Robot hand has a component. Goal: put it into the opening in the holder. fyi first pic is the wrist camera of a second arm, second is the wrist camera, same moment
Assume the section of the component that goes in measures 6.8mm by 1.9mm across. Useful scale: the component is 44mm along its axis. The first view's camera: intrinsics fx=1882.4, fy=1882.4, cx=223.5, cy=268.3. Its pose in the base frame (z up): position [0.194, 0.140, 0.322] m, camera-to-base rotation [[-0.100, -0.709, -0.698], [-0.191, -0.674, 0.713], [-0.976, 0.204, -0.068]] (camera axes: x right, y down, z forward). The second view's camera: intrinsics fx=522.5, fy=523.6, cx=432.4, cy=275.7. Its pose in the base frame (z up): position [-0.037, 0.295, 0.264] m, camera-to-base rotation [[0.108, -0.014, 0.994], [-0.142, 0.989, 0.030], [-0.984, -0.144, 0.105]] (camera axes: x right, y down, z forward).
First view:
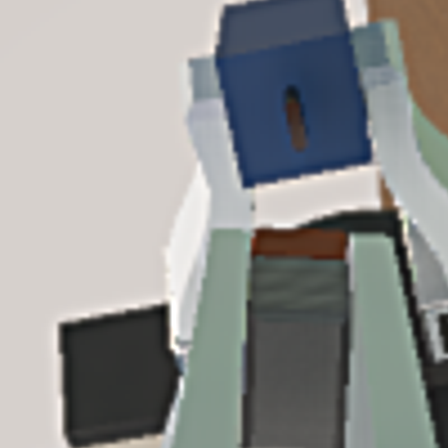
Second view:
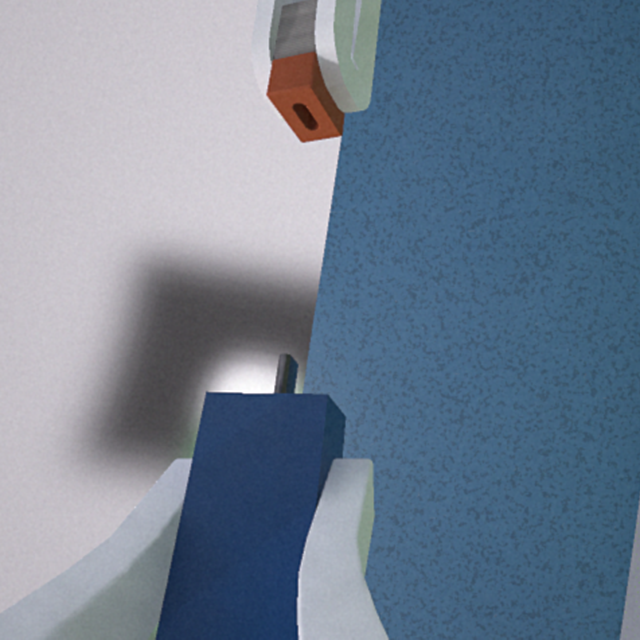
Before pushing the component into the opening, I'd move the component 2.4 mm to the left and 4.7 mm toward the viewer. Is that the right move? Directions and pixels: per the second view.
No. Turn the component 14.2° anticlockwise, as seen from its tail end. Then make that move, and push it straight in.
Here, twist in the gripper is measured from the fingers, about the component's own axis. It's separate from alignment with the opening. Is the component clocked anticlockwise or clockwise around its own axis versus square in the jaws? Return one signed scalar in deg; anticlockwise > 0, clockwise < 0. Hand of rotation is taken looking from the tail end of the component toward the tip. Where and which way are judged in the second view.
0.0
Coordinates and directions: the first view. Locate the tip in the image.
[295, 125]
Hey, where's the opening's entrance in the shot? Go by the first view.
[296, 294]
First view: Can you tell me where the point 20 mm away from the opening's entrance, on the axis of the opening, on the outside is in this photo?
[296, 232]
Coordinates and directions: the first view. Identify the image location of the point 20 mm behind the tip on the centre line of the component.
[294, 89]
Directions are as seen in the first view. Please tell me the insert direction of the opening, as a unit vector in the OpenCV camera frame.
[-0.04, 0.33, -0.94]
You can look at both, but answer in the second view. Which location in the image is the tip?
[289, 359]
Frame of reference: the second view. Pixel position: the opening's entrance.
[306, 117]
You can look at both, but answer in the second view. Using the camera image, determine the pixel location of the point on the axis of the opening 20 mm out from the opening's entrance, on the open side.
[293, 207]
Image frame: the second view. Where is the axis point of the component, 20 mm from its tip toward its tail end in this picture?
[270, 492]
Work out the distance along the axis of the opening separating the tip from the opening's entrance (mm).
45.6
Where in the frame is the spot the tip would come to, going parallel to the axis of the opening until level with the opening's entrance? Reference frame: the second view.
[316, 135]
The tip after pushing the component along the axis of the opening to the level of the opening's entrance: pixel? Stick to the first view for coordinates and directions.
[295, 244]
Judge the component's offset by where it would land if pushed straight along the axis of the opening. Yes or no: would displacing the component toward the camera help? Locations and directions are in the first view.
No
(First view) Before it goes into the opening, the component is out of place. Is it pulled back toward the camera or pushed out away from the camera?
Pulled back
